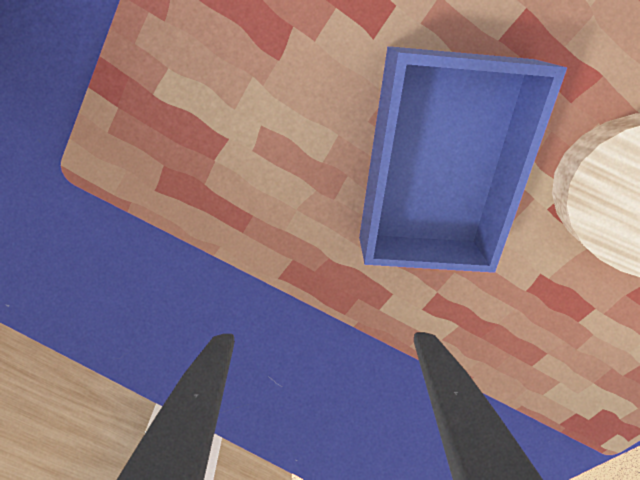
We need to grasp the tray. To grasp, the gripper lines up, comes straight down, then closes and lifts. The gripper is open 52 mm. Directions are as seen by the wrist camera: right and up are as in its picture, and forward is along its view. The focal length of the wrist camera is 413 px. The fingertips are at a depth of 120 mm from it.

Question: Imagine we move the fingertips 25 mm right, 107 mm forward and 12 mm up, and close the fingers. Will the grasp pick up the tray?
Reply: No.
